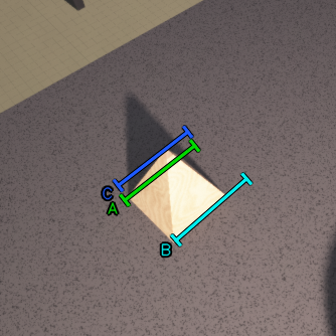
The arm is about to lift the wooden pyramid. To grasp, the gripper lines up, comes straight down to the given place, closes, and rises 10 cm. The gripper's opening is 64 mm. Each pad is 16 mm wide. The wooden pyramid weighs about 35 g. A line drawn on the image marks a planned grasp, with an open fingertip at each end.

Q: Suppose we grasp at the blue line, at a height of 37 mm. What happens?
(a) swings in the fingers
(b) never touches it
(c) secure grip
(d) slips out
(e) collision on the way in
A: c
